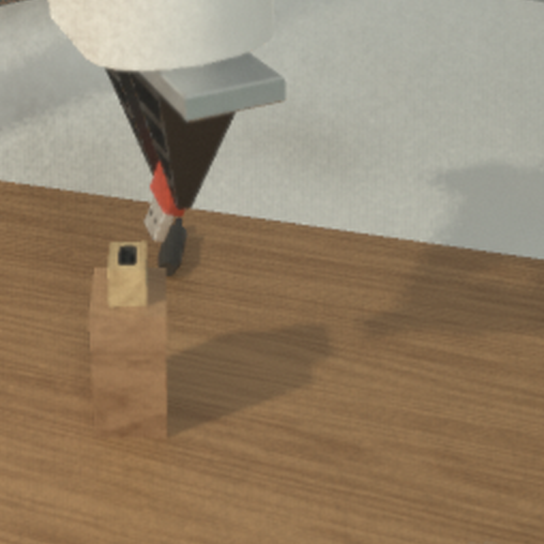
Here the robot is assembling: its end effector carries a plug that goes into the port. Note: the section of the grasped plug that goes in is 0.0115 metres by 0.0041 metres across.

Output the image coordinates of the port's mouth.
(127, 255)
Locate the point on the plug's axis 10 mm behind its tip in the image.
(164, 204)
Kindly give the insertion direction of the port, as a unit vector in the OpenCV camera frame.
[0.04, 0.86, 0.51]
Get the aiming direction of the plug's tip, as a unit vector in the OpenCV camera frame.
[-0.31, 0.81, 0.49]
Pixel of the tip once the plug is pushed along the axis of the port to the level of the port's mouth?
(154, 254)
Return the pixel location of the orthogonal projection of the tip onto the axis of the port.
(126, 232)
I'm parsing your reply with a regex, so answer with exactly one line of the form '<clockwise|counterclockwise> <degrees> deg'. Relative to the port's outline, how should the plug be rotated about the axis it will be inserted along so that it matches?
clockwise 17 deg
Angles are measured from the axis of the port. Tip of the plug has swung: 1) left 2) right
1
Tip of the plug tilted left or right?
Left
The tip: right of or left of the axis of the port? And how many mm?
8.5 mm right
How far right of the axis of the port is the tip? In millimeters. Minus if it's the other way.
8.5
